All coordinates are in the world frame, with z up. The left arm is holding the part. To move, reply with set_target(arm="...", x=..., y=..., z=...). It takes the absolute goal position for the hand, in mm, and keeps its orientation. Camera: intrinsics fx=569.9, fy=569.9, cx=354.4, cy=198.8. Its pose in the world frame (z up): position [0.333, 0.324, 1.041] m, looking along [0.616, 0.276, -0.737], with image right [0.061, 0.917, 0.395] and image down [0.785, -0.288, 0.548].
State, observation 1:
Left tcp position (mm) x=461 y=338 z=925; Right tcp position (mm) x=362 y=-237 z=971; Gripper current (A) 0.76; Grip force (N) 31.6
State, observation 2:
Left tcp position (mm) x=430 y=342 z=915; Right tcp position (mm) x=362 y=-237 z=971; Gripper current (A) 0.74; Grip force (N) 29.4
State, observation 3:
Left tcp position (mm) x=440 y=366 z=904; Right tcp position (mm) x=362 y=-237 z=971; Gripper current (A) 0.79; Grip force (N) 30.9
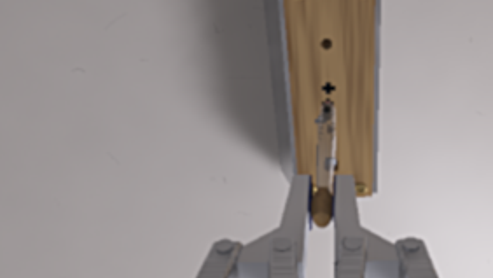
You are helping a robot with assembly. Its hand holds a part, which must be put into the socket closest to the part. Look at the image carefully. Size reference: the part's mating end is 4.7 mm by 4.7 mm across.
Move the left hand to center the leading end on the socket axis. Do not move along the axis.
set_target(arm="left", x=437, y=366, z=904)
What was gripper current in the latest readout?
0.79 A
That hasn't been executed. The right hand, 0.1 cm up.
set_target(arm="right", x=362, y=-237, z=972)
